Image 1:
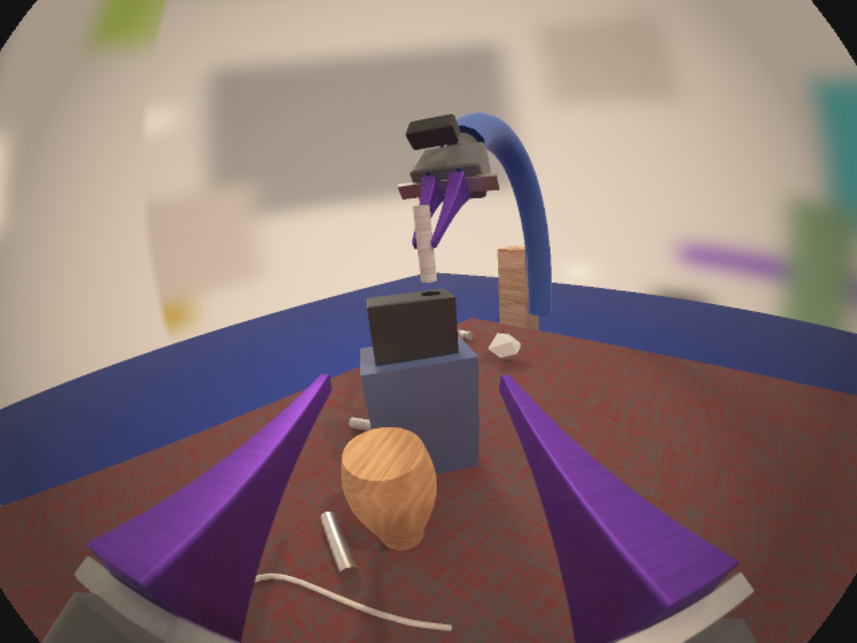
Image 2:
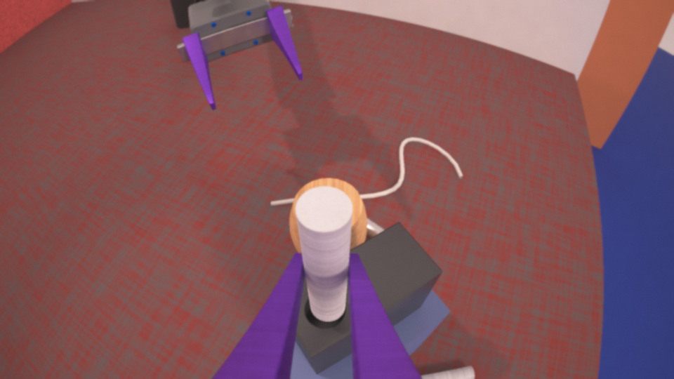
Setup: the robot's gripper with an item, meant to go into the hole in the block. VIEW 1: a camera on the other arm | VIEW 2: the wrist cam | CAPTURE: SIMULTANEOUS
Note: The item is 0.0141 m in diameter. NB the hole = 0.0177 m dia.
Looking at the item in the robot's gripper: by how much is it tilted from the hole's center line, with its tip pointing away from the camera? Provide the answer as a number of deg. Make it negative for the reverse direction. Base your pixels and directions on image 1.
1
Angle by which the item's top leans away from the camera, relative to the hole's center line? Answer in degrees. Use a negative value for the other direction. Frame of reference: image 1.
-1
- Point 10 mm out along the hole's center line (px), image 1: (429, 282)
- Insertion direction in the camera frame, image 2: [0.00, 0.62, 0.78]
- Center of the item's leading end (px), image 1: (428, 280)
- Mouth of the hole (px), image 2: (324, 308)
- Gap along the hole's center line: 10.9 mm
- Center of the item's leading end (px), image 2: (327, 305)
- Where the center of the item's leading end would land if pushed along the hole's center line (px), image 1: (430, 292)
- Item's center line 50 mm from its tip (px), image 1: (422, 223)
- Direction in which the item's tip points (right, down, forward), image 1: [0.10, 0.94, 0.31]
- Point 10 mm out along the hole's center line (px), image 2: (323, 300)
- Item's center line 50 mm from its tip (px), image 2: (325, 241)
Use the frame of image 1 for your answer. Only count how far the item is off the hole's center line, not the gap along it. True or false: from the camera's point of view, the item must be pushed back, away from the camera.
False
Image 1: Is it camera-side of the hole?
No.
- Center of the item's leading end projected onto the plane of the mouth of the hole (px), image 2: (328, 313)
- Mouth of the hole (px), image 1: (430, 293)
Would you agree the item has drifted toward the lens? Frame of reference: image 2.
Yes
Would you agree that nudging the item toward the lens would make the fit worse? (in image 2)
Yes
